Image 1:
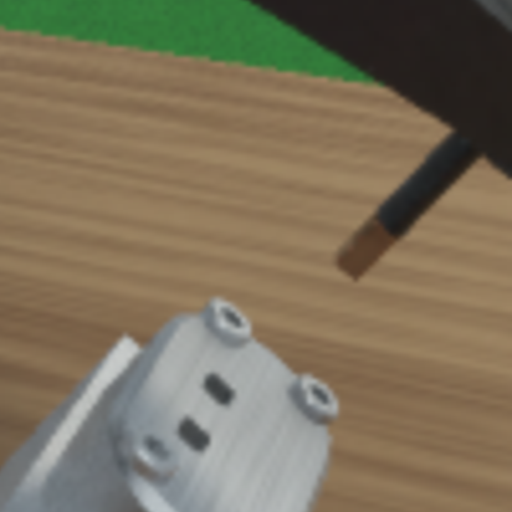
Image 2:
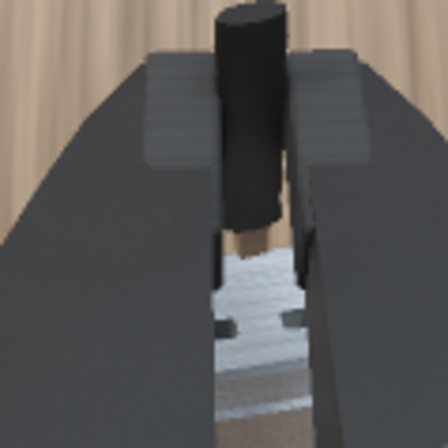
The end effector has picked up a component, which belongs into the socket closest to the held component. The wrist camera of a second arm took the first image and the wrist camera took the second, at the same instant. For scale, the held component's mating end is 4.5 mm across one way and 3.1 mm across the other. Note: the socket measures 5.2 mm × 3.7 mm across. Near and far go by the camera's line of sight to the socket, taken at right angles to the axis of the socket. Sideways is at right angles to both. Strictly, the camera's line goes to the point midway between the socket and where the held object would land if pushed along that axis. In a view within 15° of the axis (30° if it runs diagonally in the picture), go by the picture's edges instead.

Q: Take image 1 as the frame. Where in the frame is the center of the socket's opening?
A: (218, 389)
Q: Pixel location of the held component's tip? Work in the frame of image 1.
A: (346, 267)
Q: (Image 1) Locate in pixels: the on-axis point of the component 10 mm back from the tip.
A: (413, 198)
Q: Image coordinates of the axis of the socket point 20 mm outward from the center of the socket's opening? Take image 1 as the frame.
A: (341, 265)
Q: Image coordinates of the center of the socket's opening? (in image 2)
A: (221, 329)
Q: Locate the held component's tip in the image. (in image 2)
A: (251, 248)
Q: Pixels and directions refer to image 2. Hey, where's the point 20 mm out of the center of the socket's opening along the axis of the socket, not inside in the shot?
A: (230, 257)
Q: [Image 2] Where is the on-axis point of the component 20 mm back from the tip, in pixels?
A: (251, 155)
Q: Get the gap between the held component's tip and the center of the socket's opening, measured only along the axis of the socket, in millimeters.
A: 21
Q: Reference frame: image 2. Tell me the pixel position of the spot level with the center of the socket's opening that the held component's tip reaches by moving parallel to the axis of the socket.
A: (240, 326)
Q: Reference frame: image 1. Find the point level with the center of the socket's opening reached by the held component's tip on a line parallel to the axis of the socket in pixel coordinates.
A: (213, 401)
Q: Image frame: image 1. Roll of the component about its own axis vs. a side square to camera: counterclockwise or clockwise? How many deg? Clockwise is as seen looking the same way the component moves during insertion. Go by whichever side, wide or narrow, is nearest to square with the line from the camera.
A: Hard to tell from this view: probably between 10 degrees clockwise and 43 degrees counterclockwise. I'd look again from closer, or from another side.
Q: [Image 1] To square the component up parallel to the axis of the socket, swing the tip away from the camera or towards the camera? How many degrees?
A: 5 degrees away
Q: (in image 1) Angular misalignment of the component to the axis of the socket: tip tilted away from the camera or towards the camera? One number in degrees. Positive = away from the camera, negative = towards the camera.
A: -5
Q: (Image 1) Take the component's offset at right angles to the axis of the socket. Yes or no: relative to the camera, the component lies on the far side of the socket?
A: No
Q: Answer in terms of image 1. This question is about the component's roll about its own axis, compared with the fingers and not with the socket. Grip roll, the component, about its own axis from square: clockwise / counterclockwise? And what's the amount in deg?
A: Unclear from this view: probably between 11 degrees clockwise and 20 degrees counterclockwise. I'd look again from closer, or from another side.
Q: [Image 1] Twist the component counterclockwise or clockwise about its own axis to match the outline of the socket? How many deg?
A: Hard to tell from this view: probably between 19 degrees clockwise and 12 degrees counterclockwise. A closer look or another angle would help.
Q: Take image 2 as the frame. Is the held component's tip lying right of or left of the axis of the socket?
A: Right
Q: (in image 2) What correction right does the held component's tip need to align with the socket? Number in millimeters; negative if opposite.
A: -3
